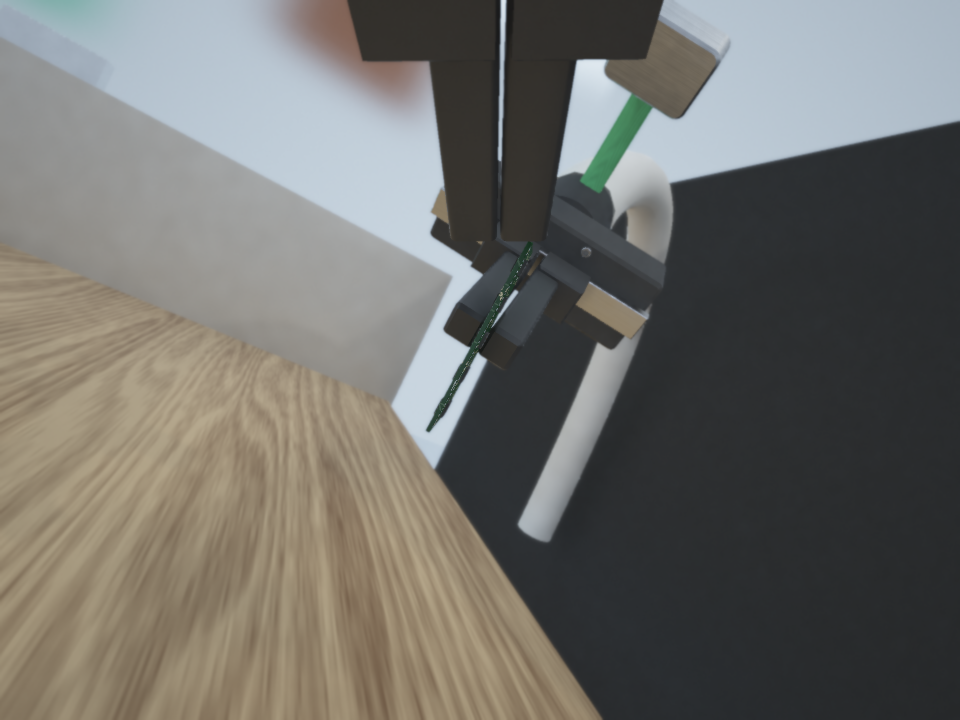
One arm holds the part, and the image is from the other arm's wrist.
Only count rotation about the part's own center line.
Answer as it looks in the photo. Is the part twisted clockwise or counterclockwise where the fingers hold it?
Counterclockwise
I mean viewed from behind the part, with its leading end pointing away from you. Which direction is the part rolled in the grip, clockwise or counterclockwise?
Clockwise
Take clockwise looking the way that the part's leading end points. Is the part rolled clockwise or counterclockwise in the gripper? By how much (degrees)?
4 deg clockwise
